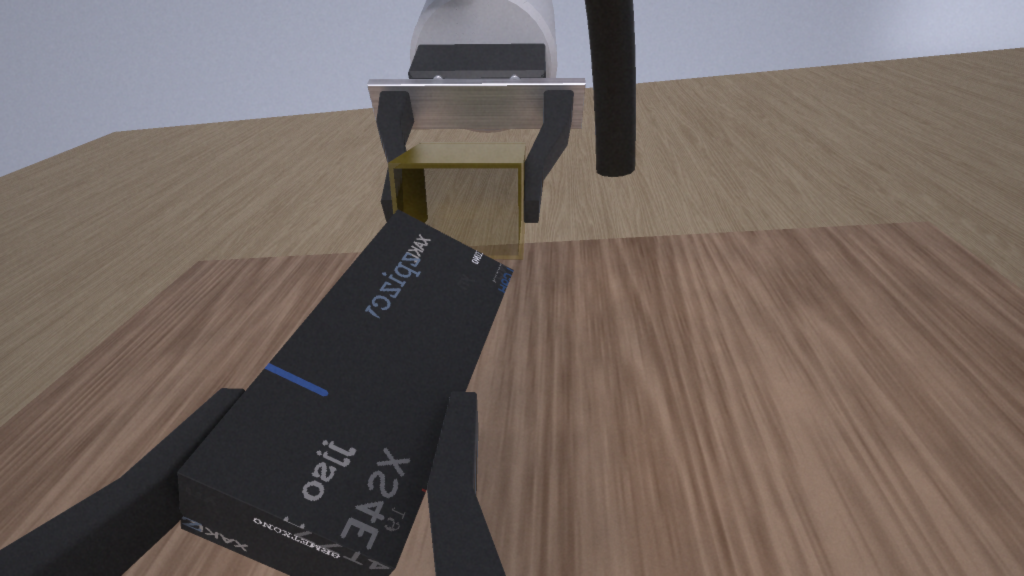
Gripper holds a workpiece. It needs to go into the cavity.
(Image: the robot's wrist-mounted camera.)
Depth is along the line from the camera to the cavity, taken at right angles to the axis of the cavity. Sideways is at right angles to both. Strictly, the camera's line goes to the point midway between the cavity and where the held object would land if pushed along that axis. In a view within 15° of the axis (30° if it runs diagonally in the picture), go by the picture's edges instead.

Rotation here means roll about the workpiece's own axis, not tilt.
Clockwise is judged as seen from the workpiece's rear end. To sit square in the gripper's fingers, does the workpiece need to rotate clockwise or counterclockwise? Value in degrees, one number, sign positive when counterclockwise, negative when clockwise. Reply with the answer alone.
+25.8

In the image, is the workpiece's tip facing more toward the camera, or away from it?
Away
